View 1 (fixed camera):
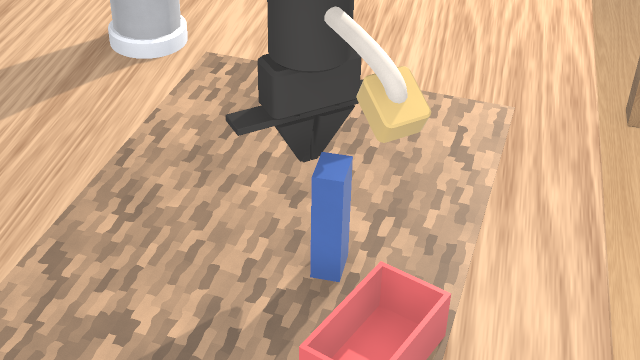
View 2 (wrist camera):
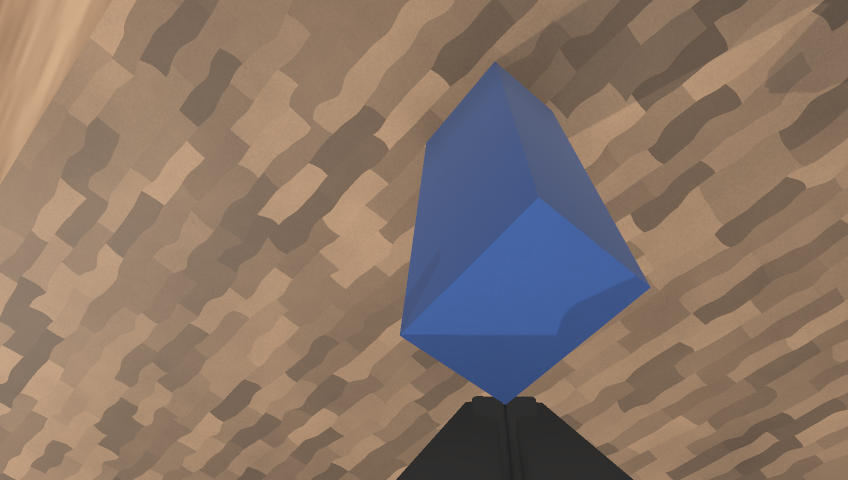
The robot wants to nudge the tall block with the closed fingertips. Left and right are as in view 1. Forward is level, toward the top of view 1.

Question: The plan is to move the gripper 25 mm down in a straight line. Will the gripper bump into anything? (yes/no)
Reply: no
